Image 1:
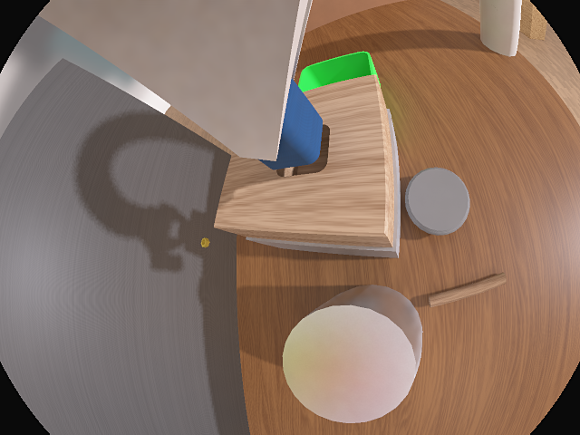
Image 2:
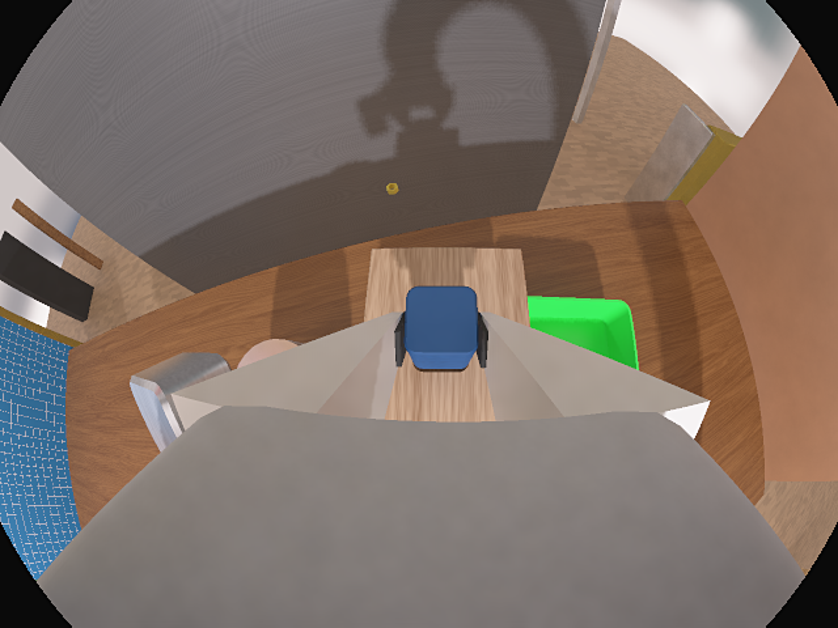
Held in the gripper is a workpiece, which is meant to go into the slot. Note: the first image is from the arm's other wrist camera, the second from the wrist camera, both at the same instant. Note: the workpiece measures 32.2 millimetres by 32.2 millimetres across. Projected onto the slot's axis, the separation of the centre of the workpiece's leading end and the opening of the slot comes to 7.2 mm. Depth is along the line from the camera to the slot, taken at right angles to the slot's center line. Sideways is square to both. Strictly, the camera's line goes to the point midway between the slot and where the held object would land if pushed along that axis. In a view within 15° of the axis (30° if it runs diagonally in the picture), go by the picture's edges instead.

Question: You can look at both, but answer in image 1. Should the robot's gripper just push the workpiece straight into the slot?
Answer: Yes. It's lined up and straight, so push it straight in.
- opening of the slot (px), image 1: (302, 149)
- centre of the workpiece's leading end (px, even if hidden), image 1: (296, 143)
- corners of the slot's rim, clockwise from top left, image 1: (283, 133), (330, 122), (326, 171), (274, 178)
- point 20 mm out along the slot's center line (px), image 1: (283, 130)
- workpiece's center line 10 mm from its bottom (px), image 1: (286, 133)
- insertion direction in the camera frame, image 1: [0.53, 0.26, 0.81]
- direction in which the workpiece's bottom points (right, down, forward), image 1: [0.53, 0.26, 0.81]
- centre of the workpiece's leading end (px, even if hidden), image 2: (441, 341)
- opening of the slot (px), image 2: (441, 344)
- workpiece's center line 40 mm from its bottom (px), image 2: (441, 319)
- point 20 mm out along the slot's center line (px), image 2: (441, 335)
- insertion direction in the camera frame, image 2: [0.07, 0.33, 0.94]
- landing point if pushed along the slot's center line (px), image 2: (441, 344)
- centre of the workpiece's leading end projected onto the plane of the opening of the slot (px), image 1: (302, 149)
